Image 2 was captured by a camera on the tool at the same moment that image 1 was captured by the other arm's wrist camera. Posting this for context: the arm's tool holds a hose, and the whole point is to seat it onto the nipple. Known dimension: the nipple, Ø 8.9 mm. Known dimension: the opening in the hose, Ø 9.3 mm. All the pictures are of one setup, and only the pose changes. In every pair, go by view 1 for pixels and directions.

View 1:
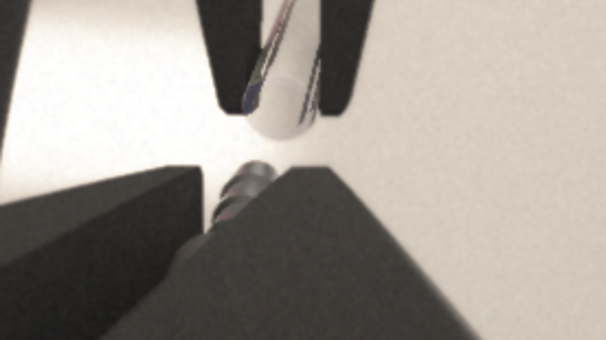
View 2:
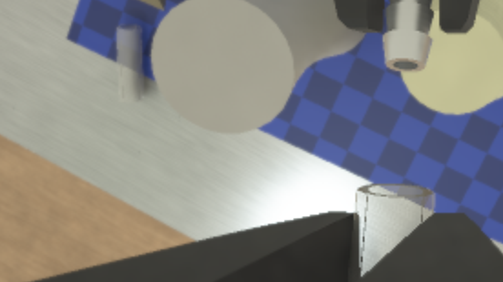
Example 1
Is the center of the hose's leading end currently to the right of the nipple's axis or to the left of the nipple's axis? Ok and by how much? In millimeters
0 mm

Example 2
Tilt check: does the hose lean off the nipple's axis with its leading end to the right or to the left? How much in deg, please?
0.0°

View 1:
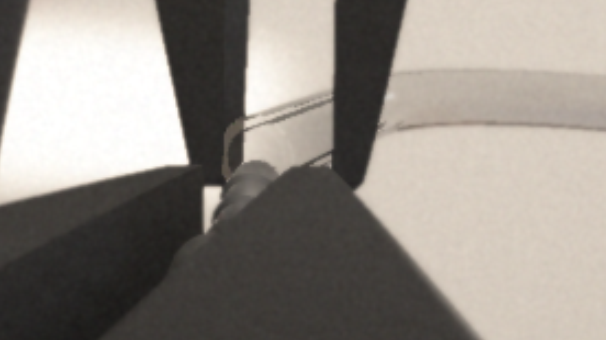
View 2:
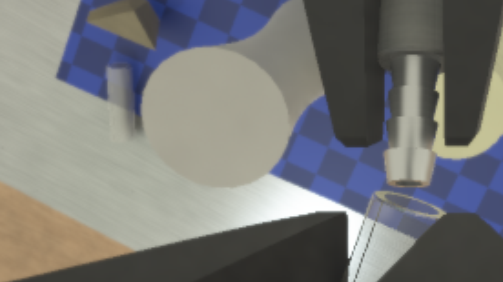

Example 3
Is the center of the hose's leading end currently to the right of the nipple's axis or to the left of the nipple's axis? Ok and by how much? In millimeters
Left, 1 mm

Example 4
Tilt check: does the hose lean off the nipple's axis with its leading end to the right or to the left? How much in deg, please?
Left, 23.9°

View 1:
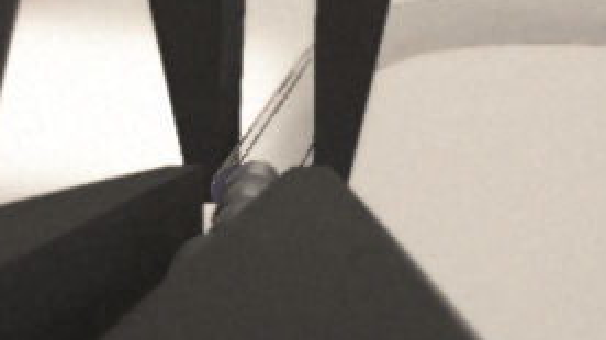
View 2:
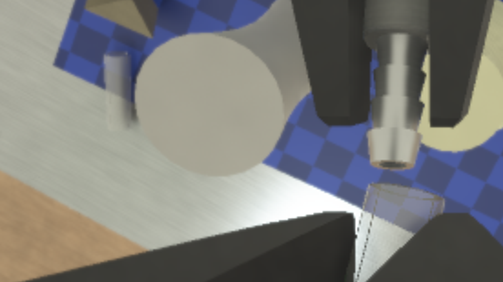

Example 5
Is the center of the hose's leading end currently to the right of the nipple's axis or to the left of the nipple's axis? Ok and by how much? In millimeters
0 mm

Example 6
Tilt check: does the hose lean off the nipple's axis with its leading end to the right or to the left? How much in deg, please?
Left, 8.9°
